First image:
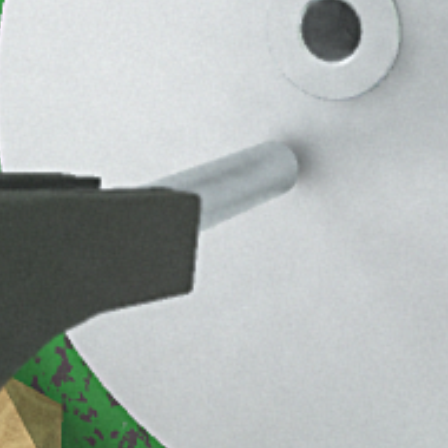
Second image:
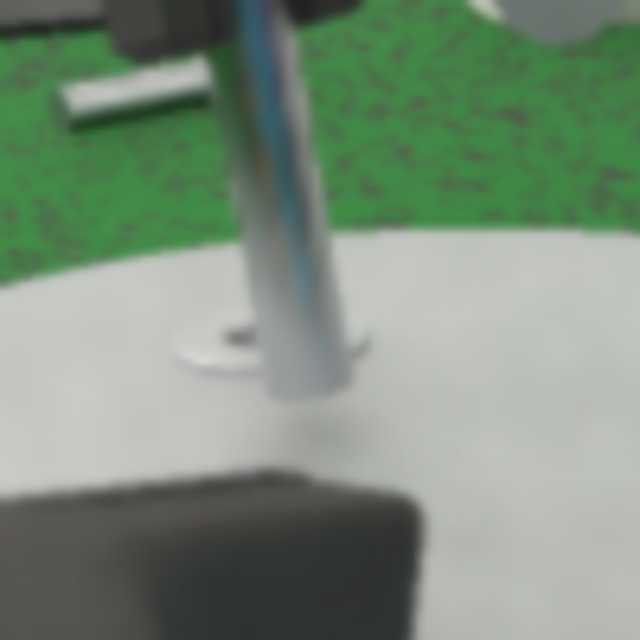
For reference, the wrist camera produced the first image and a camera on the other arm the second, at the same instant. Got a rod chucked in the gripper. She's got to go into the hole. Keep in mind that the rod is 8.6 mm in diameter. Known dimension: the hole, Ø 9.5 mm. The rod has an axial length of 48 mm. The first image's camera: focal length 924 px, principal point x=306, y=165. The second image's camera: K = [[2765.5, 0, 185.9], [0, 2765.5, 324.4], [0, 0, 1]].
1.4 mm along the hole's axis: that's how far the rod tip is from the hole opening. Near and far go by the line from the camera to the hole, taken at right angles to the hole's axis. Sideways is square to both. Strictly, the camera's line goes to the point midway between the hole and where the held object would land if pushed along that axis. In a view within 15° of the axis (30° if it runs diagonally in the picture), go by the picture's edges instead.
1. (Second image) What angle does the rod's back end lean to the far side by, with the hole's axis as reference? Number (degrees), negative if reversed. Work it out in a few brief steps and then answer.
If it were straight, the rod would be seen about 72° from end-on
It's seen about 73° from end-on
Its back end leans 73 - 72 = 1° to the far side, so its tip points to the near side
Answer: 1
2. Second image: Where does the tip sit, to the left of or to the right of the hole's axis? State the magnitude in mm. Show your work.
Tip at x=311, y=386, hole at x=269, y=333
Gap along the axis ≈ 1.4 mm
Pushed straight in, it lands at x=312, y=400
Its miss has a component of 38.7 px right
Scale that way ≈ 9.93 px/mm
Offset = 38.7 / 9.93 = 3.9 mm
Answer: right, 3.9 mm
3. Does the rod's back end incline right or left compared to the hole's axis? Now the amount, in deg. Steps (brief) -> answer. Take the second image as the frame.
Tip at x=311, y=386
30 mm back along its center line: x=257, y=85
If it were straight, that would be at x=296, y=82
The difference has a component of 39.6 px left
At about 10.7 px/mm, that's 39.6 / 10.7 = 3.7 mm
Its back end leans asin(3.7 / 30) = 7° that way, so its tip points right
Answer: left, 7°
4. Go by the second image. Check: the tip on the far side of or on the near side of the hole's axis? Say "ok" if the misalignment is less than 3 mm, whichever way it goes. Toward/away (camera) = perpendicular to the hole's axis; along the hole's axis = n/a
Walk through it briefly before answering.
The second image: tip at x=311, y=386, hole at x=269, y=333
The first image: tip at x=274, y=167, hole at x=329, y=31
Let g be the gap along the axis, d the offset away from the second image's camera, and s the offset to the right in the second image
s ≈ 3.9 mm
In the second image it looks -5.3 mm out along the axis: 0.96 g + 0.29 d = -5.3
In the first image it looks 16.1 mm out along the axis: 0.41 g - 0.76 d - 0.5 s = 16.1
Solving: g = 1.4 mm, d = -23.0 mm
Answer: near side
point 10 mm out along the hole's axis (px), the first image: x=301, y=43
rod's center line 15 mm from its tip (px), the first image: x=219, y=190
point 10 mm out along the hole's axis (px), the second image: x=265, y=241
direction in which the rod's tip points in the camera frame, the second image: [0.18, 0.95, 0.27]
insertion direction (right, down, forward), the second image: [0.06, 0.96, 0.29]
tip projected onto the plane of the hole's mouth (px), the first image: x=278, y=165
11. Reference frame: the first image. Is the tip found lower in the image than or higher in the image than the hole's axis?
lower
